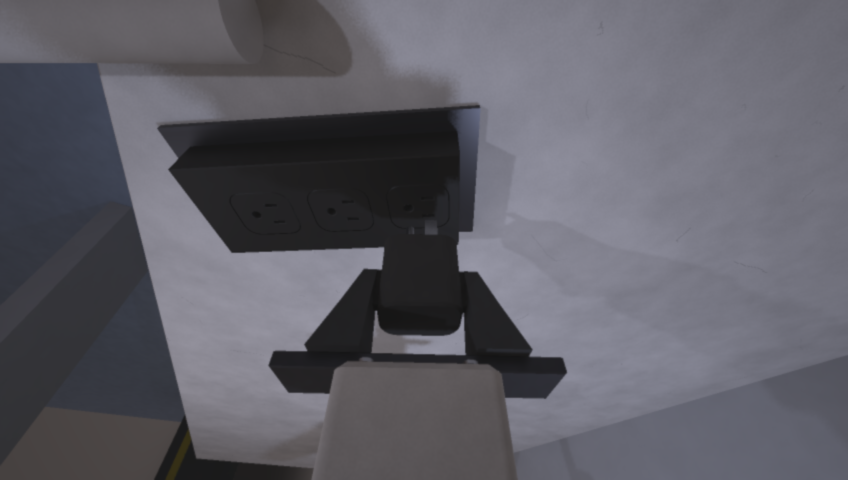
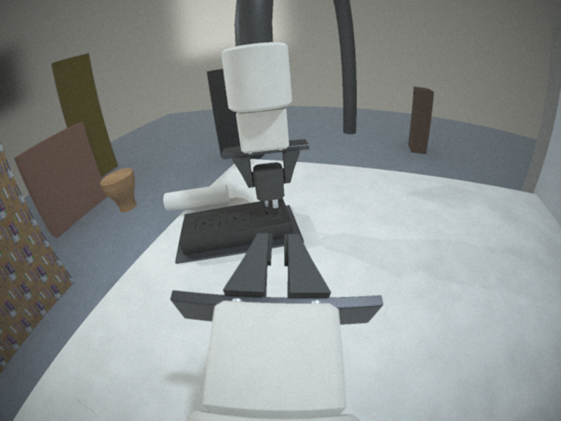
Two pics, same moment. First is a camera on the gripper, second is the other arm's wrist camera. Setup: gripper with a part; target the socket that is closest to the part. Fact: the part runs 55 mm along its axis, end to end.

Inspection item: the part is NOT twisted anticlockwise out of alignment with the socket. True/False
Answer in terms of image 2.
True
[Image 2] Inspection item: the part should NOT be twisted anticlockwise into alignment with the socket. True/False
False
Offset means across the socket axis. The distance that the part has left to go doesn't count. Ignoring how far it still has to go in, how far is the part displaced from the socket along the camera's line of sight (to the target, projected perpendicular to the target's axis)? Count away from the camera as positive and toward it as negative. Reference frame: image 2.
-4 mm
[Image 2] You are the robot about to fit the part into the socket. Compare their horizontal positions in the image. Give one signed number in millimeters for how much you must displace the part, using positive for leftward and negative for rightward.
+1 mm
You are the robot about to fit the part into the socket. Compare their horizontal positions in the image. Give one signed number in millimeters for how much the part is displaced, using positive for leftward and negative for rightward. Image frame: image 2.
-1 mm
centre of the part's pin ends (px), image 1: x=420, y=229
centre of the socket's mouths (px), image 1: x=418, y=207
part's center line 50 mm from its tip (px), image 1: x=419, y=310
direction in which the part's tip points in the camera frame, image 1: [0.00, -0.73, 0.68]
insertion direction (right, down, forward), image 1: [0.01, -0.73, 0.69]
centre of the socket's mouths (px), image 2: x=271, y=211
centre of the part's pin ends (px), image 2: x=271, y=205
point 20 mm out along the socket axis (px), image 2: x=269, y=199
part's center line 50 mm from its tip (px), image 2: x=267, y=171
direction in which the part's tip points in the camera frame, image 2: [0.07, 0.82, 0.57]
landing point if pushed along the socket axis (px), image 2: x=272, y=213
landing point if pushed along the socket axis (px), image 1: x=421, y=213
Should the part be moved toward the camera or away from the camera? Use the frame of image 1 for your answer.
toward the camera
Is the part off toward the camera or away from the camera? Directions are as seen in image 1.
away from the camera
